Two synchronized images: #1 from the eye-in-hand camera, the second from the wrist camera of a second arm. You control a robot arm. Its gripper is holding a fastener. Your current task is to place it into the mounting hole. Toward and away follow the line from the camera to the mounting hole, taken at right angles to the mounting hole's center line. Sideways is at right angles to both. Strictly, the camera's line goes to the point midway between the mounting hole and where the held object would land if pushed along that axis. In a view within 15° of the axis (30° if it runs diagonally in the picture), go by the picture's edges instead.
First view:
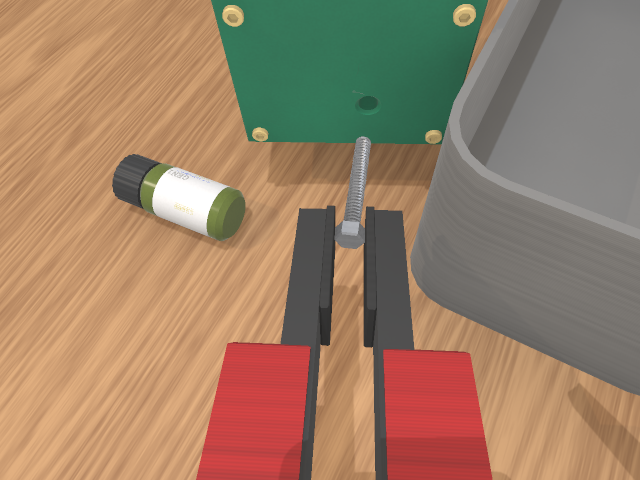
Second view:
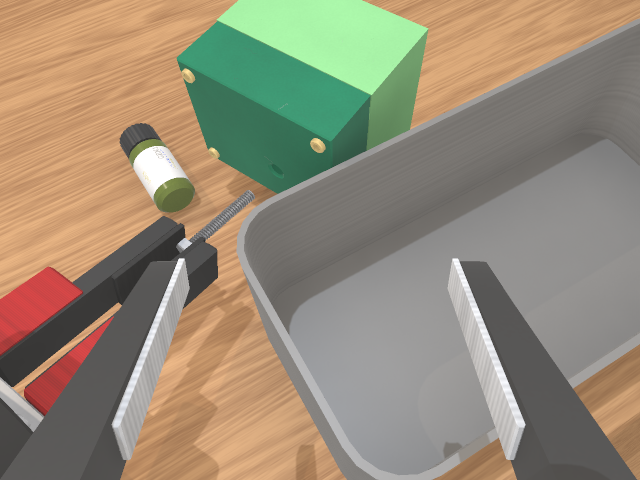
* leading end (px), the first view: [363, 141]
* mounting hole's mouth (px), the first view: [368, 105]
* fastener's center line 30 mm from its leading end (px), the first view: [352, 217]
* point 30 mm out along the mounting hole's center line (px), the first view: [367, 179]
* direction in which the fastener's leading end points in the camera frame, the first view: [0.15, -0.83, 0.53]
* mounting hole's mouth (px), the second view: [276, 170]
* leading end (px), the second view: [251, 194]
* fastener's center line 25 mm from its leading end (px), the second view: [207, 231]
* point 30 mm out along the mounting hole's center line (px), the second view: [231, 220]
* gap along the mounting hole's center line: 15.4 mm
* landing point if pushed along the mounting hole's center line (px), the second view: [273, 169]
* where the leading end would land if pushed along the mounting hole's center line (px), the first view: [364, 105]
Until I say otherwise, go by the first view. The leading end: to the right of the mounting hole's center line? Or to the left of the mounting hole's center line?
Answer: left
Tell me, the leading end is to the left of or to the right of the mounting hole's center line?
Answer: left
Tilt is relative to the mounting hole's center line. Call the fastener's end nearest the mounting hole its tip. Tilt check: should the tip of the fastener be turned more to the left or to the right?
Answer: left
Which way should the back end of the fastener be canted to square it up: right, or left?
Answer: It should be canted right.
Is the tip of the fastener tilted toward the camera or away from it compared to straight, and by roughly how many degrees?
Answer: Away from the camera, 5°
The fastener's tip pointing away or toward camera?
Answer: away
